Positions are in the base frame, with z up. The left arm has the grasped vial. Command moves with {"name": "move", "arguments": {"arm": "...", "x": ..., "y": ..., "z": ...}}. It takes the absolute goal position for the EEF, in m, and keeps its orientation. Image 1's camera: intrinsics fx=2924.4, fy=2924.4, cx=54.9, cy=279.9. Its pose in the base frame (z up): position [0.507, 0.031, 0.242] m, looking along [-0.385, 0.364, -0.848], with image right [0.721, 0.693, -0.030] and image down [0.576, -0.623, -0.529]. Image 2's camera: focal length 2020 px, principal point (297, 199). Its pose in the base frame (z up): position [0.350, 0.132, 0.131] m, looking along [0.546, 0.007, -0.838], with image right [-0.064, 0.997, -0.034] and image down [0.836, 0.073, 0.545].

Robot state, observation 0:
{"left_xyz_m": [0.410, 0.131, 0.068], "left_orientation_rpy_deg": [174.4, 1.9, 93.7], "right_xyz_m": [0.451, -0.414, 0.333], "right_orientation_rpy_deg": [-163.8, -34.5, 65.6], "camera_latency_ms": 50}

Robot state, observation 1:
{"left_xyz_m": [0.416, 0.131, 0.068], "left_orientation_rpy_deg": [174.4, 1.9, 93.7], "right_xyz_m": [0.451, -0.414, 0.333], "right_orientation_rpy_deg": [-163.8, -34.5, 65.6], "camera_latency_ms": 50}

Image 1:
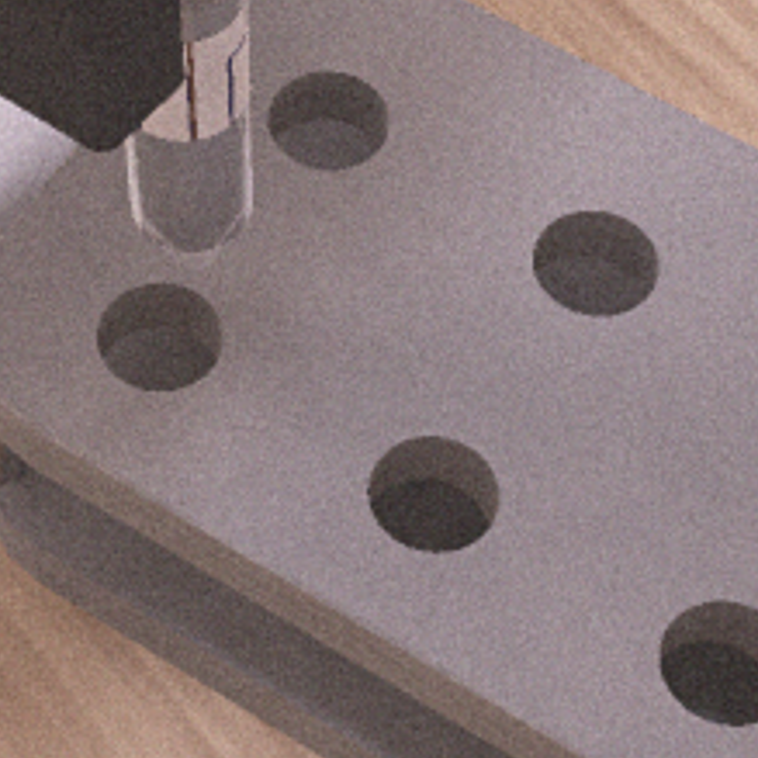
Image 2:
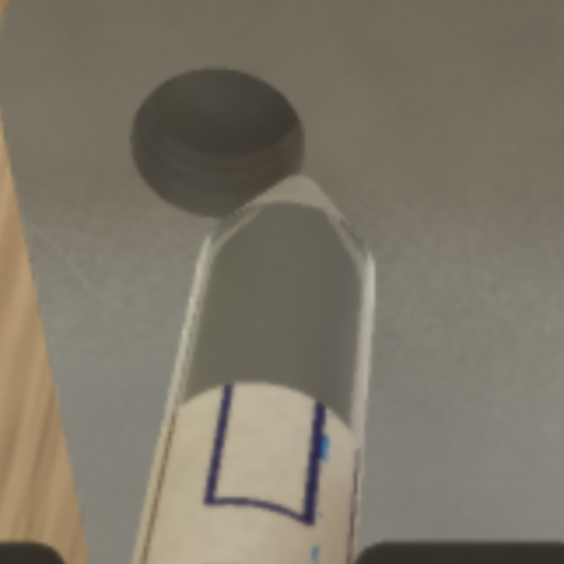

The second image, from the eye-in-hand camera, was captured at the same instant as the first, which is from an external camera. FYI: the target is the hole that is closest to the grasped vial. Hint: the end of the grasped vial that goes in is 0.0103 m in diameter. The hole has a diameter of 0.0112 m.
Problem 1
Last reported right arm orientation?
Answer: [-163.8, -34.5, 65.6]
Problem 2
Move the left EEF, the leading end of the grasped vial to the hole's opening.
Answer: {"name": "move", "arguments": {"arm": "left", "x": 0.417, "y": 0.126, "z": 0.062}}
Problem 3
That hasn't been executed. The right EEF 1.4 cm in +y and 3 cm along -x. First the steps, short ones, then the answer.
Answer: Now at [0.451, -0.414, 0.333]
Move by [-0.030, 0.014, 0.000]
x: 0.451 - 0.030 = 0.421
y: -0.414 + 0.014 = -0.400
z: 0.333 + 0.000 = 0.333
So: {"name": "move", "arguments": {"arm": "right", "x": 0.421, "y": -0.400, "z": 0.333}}
